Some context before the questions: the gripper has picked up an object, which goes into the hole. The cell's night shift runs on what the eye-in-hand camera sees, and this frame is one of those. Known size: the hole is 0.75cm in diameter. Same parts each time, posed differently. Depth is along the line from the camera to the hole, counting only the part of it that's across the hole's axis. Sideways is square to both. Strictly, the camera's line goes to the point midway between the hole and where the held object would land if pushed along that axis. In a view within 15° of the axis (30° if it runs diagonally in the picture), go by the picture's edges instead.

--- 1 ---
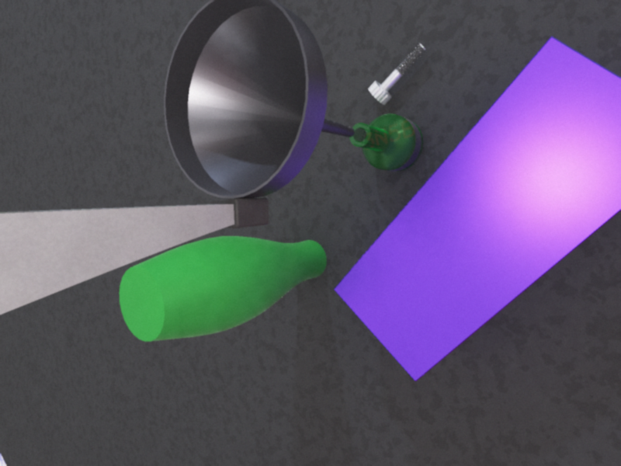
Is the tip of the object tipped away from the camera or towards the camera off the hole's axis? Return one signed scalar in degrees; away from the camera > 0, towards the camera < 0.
0
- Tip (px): (350, 132)
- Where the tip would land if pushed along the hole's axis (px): (359, 134)
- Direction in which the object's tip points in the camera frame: [0.55, -0.09, 0.83]

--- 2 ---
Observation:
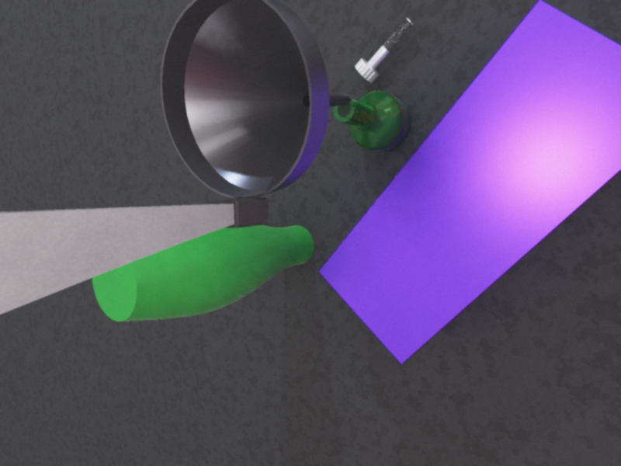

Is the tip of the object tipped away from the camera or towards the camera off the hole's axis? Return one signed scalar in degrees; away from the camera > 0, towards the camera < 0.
6
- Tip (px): (345, 100)
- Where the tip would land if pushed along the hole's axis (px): (348, 101)
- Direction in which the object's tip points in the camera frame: [0.52, -0.29, 0.80]

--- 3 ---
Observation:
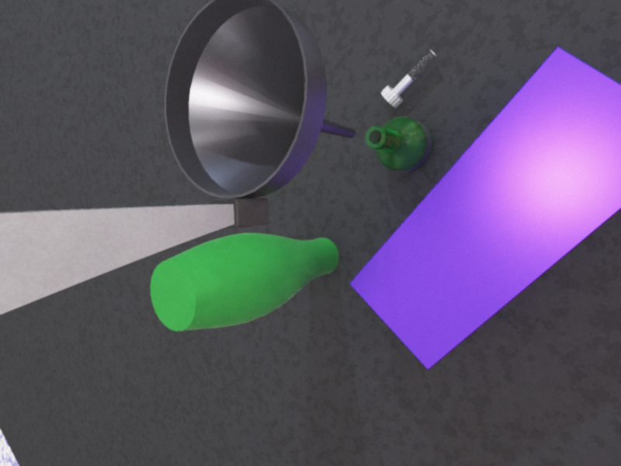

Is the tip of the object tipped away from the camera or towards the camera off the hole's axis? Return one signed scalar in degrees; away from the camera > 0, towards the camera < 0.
-1
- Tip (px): (351, 133)
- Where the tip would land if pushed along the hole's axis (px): (373, 139)
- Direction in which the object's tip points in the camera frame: [0.56, -0.08, 0.82]

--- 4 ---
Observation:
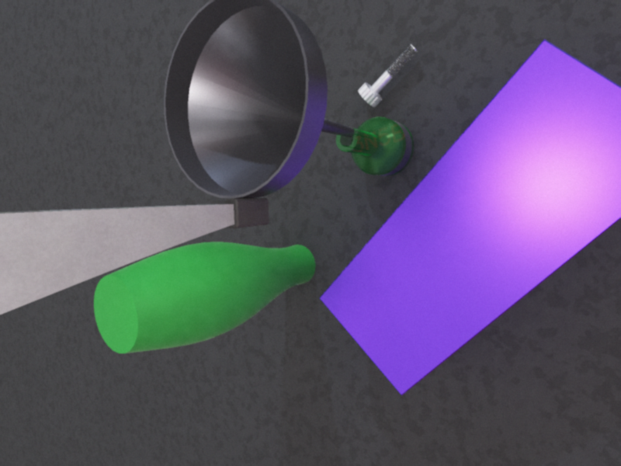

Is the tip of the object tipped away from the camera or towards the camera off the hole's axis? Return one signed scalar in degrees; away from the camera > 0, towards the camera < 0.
0
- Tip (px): (350, 132)
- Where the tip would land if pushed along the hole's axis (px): (350, 132)
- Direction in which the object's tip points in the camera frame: [0.55, -0.09, 0.83]

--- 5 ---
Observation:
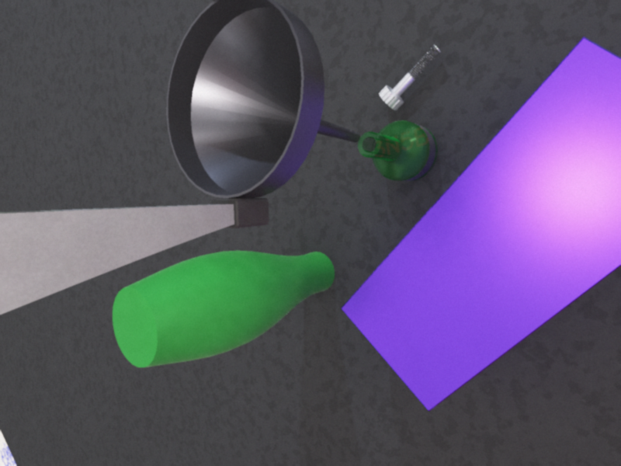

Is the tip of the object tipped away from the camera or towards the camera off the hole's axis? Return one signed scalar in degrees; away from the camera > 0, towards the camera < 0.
-1
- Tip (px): (355, 137)
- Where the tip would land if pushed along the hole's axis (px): (355, 137)
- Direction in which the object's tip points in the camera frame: [0.59, -0.05, 0.81]

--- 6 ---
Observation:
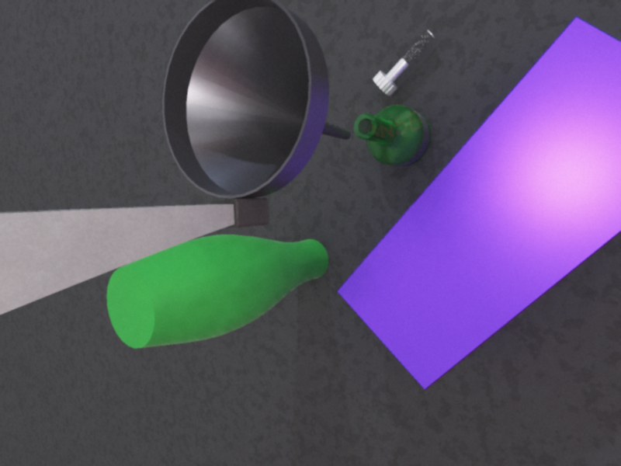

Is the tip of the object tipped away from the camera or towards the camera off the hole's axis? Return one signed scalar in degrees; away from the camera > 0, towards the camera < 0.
1
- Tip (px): (346, 134)
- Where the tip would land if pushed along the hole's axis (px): (347, 134)
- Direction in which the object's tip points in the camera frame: [0.53, -0.08, 0.84]

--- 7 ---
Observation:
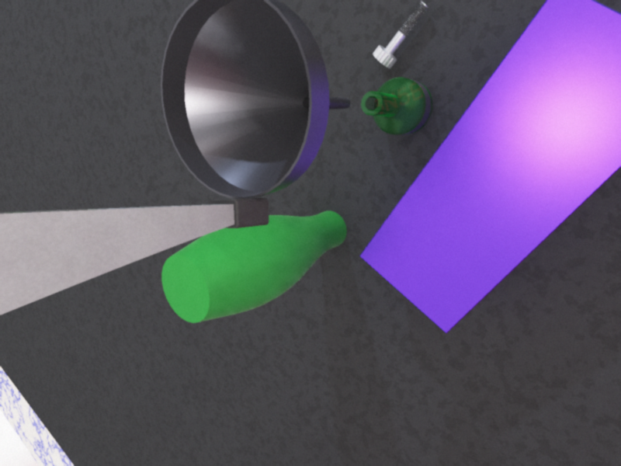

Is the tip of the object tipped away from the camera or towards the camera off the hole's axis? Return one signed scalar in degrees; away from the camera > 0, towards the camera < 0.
2
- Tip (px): (346, 103)
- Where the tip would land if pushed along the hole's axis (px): (363, 105)
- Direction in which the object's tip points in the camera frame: [0.52, -0.27, 0.81]
